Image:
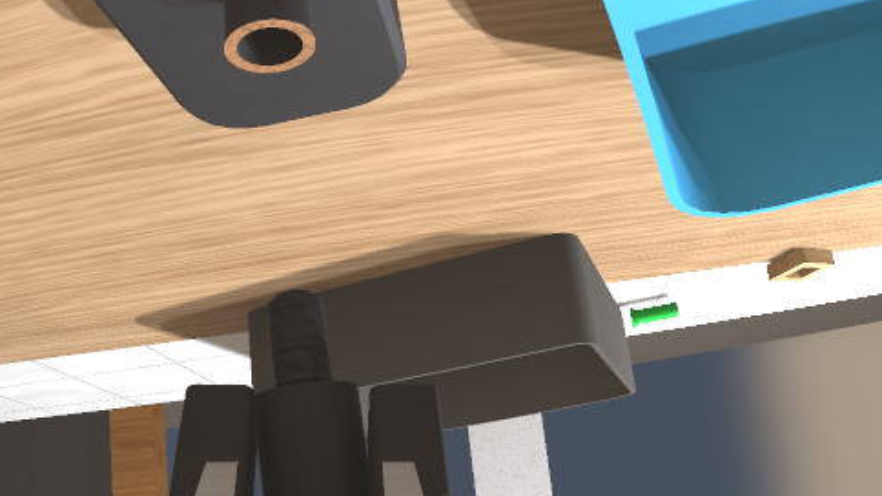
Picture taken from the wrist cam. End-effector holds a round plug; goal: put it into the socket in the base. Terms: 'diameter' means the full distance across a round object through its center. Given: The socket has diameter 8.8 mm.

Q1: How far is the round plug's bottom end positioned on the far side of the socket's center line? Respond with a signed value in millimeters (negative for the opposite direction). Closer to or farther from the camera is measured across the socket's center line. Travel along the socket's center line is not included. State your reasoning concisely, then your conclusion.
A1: Tip at (293, 296), socket at (269, 46)
Gap along the axis ≈ 28.5 mm
Pushed straight in, it lands at (279, 120)
Its miss has a component of 73.7 px away from the camera
Scale that way ≈ 3.77 px/mm
Offset = 73.7 / 3.77 = 19.5 mm
=> +19.5

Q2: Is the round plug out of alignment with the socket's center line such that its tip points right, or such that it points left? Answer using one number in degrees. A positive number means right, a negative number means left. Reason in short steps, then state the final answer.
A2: Tip at (293, 296)
20 mm back along its center line: (310, 437)
If it were straight, that would be at (304, 437)
The difference has a component of 5.7 px right
At about 7.45 px/mm, that's 5.7 / 7.45 = 0.8 mm
Its tail end leans asin(0.8 / 20) = 2° that way, so its tip points left
=> -2

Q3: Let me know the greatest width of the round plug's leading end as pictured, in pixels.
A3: 40

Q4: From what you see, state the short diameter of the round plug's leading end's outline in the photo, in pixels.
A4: 12

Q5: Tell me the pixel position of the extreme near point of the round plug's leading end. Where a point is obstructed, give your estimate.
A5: (292, 289)

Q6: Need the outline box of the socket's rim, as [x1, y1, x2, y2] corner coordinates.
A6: [236, 27, 302, 65]

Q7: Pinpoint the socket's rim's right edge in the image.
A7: (303, 44)

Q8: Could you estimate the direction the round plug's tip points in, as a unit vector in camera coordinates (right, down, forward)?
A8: [-0.13, -0.95, 0.29]

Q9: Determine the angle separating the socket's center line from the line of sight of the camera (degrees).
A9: 54

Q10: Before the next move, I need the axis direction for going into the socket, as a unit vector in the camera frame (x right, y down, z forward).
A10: [-0.09, -0.95, 0.30]
